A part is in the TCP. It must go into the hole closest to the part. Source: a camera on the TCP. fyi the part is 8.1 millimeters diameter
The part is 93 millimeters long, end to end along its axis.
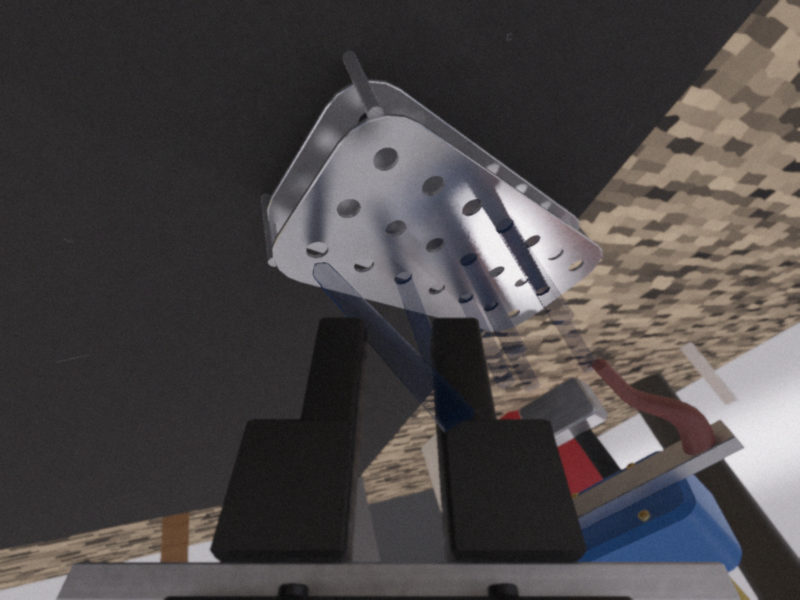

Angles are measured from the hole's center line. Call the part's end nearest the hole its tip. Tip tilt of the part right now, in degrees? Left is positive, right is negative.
+15°
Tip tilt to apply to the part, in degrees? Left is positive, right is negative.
-15°
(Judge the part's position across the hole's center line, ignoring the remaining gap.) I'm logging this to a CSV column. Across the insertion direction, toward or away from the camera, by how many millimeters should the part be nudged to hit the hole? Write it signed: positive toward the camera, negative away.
5
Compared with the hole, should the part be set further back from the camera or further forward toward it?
Further forward
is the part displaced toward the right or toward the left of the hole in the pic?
toward the left
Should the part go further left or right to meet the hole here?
right
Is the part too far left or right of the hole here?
left
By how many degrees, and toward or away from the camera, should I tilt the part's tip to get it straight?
22 degrees, toward the camera.
